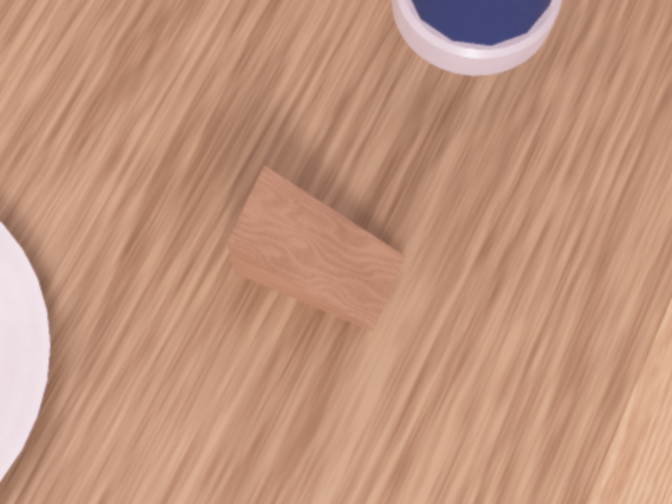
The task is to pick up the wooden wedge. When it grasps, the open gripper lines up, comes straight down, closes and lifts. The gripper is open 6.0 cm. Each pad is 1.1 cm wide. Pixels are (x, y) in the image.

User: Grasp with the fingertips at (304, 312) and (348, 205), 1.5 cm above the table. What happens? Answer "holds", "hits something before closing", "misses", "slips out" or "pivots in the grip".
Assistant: holds
